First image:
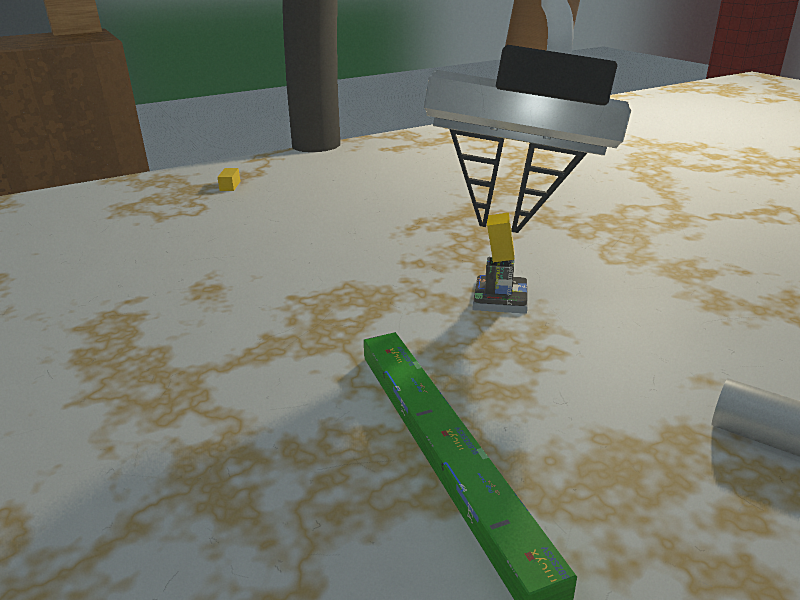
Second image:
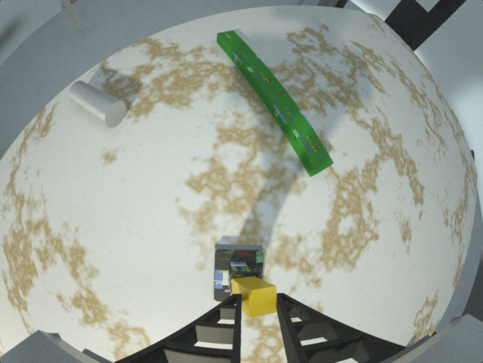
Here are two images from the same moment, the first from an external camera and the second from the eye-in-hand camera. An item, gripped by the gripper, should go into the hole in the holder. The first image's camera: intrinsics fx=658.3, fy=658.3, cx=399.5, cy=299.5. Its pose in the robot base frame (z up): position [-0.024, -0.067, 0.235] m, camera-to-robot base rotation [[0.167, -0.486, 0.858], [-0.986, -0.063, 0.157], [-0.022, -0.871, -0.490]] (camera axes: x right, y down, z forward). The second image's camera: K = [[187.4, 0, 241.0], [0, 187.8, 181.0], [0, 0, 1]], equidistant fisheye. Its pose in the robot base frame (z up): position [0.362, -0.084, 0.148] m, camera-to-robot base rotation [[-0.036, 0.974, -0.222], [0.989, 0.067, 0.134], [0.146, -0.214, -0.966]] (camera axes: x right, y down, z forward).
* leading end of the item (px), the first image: (503, 255)
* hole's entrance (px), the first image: (500, 261)
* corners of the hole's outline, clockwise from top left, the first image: (489, 257), (511, 258), (511, 266), (488, 265)
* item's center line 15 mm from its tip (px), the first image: (500, 237)
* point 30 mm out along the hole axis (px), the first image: (502, 221)
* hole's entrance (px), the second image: (245, 283)
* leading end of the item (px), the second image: (243, 288)
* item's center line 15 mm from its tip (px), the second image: (252, 294)
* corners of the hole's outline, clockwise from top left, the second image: (234, 273), (258, 272), (256, 293), (233, 294)
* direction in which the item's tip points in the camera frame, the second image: [-0.32, 0.28, 0.90]
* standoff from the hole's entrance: 4 mm
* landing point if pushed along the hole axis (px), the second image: (242, 286)
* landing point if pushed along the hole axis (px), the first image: (503, 261)

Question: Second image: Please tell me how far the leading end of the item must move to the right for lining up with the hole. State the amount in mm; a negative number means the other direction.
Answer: 2

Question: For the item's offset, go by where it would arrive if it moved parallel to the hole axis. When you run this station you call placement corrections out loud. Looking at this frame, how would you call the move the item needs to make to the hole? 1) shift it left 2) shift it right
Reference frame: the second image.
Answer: 2

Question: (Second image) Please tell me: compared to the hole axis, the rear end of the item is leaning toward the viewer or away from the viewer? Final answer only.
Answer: toward

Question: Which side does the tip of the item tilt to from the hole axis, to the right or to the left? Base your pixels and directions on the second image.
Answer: left
